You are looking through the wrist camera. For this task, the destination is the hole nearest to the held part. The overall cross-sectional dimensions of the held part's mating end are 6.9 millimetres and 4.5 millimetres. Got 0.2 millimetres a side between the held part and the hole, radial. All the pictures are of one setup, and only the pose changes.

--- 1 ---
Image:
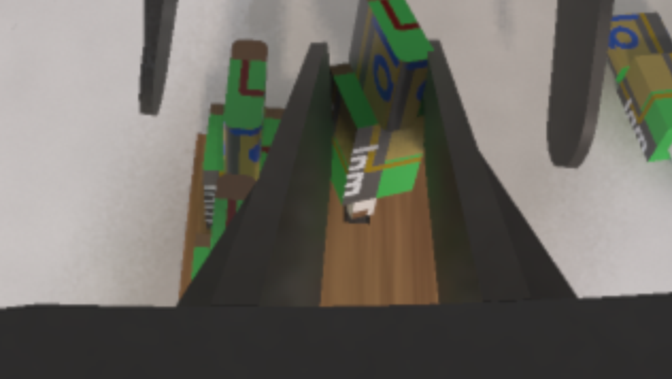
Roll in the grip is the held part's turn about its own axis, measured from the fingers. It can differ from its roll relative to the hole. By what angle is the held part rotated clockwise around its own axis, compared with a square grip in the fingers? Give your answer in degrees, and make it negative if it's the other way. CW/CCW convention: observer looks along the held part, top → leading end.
-20

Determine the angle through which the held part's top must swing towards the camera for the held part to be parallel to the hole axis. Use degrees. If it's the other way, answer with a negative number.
6

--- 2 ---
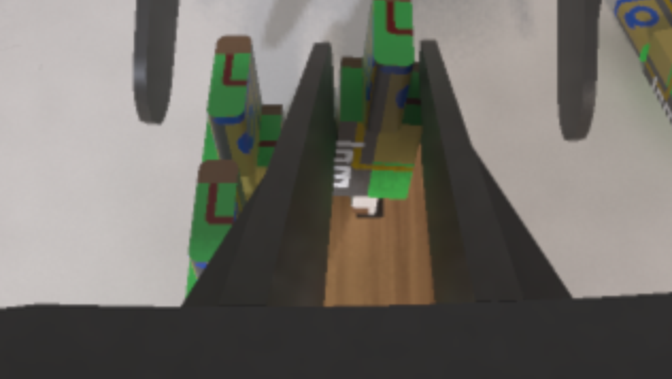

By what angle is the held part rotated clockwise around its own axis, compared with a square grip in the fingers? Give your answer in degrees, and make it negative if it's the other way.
0

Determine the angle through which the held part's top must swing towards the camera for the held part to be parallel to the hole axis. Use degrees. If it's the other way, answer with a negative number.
-1

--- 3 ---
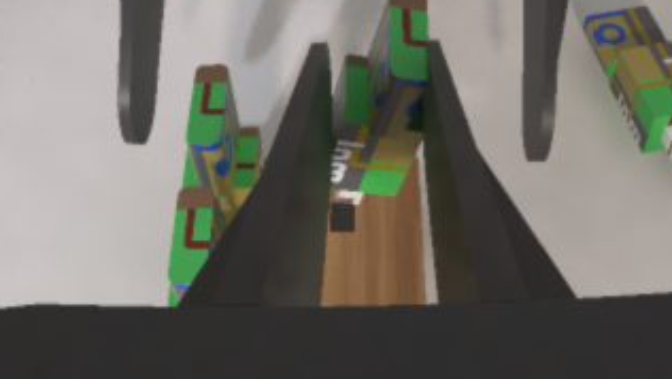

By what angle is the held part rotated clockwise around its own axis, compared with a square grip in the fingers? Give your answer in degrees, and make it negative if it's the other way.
0

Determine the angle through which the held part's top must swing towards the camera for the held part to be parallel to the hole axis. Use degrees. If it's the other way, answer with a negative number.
-5

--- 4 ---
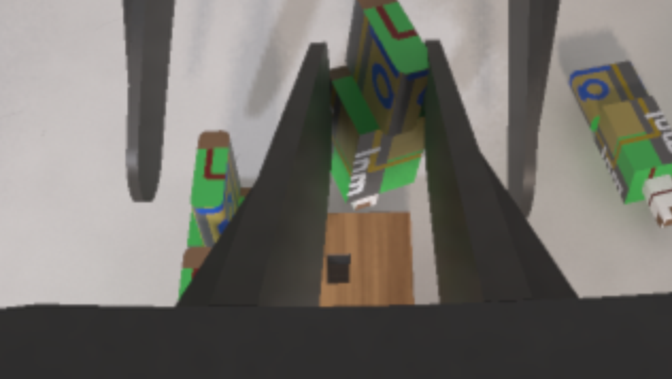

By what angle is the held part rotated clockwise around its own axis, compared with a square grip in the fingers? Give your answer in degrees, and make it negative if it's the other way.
-24

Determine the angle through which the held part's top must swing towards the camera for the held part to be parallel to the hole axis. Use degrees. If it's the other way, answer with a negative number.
-4

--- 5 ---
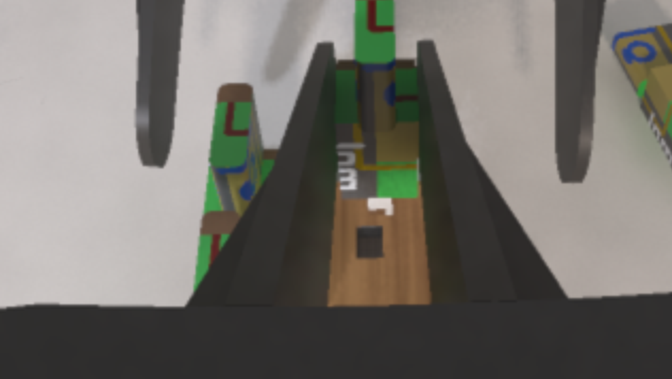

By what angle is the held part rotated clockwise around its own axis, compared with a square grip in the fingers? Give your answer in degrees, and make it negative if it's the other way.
0

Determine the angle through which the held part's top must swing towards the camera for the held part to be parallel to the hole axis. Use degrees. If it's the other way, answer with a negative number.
0

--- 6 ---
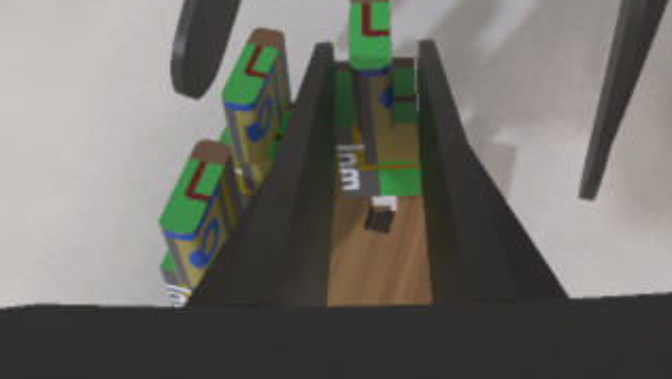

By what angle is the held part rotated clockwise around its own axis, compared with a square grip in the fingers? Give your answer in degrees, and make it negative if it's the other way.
0

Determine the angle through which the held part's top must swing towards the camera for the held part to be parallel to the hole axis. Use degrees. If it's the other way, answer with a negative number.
-3

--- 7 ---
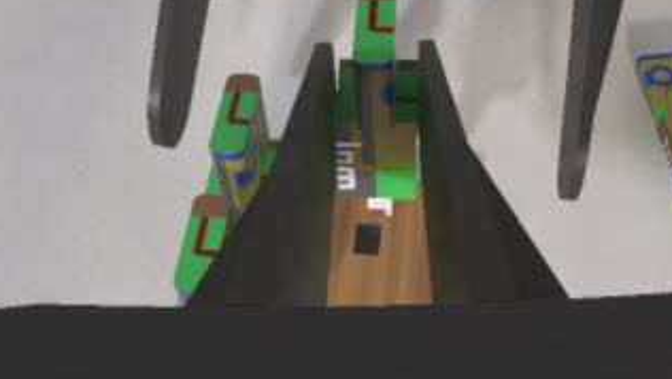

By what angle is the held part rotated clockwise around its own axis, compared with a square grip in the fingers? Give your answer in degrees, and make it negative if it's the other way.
3

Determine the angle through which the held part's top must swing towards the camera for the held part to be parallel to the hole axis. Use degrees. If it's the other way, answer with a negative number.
0
